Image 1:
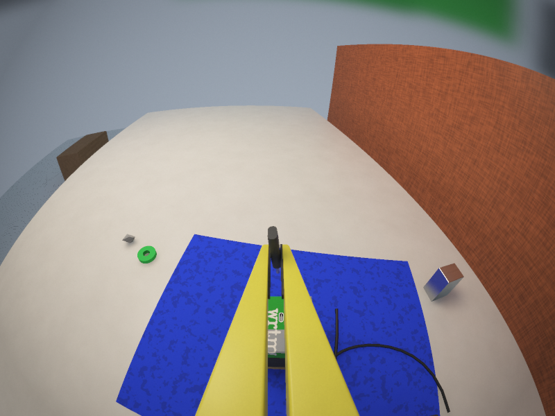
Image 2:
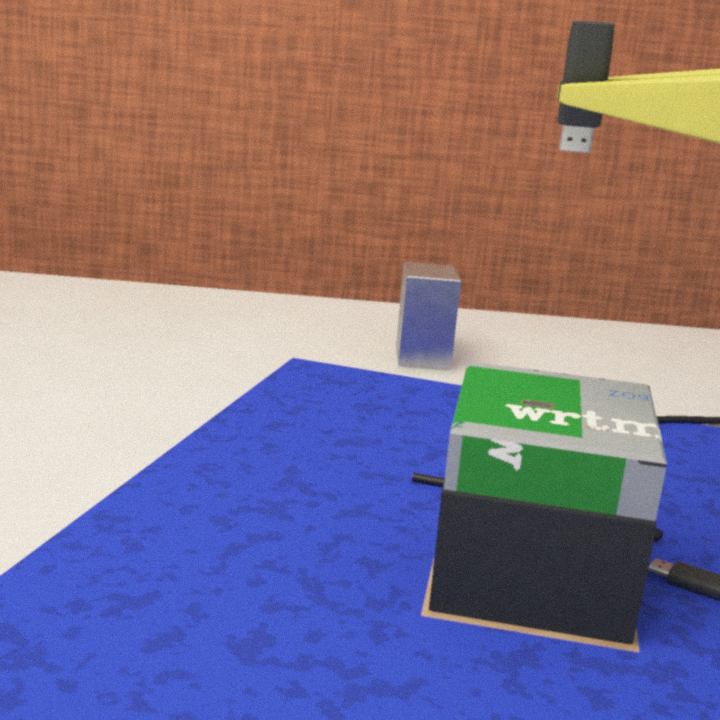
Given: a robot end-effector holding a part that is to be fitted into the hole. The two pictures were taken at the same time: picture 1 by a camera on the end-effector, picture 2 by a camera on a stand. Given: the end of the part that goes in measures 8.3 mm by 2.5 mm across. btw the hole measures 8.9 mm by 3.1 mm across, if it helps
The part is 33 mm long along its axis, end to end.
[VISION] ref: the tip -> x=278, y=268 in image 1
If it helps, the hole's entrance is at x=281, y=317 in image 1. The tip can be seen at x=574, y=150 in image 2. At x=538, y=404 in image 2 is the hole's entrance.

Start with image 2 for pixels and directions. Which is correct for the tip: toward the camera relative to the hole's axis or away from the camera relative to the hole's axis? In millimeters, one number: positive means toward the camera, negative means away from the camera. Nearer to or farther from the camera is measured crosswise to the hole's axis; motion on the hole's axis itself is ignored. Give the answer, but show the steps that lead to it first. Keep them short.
Image 2: tip at x=574, y=150, hole at x=538, y=404
Image 1: tip at x=278, y=268, hole at x=281, y=317
Let g be the gap along the axis, d the offset away from image 2's camera, and s the offset to the right in image 2
s ≈ 0.0 mm
In image 2 it looks 68.2 mm out along the axis: 0.92 g + 0.38 d = 68.2
In image 1 it looks -1.6 mm across the axis (right is positive): 1.0 d - 0.07 s = -1.6
Solving: g = 74.8 mm, d = -1.6 mm
Final answer: 1.6
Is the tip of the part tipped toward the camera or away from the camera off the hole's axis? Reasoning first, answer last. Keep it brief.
If it were straight, the part would be seen about 81° from end-on
It's seen about 77° from end-on
Its rear end leans 81 - 77 = 4° toward the camera, so its tip points away from the camera
Final answer: away
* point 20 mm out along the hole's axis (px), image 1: x=281, y=307
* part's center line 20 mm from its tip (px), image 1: x=274, y=248
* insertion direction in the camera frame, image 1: [0.02, 0.80, 0.60]
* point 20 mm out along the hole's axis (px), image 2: x=547, y=340
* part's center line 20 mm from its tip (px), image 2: x=586, y=74
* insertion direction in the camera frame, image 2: [-0.07, 0.93, 0.36]
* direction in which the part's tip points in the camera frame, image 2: [-0.05, 0.90, 0.43]
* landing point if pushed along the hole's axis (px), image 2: x=537, y=406
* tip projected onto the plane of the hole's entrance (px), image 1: x=279, y=317
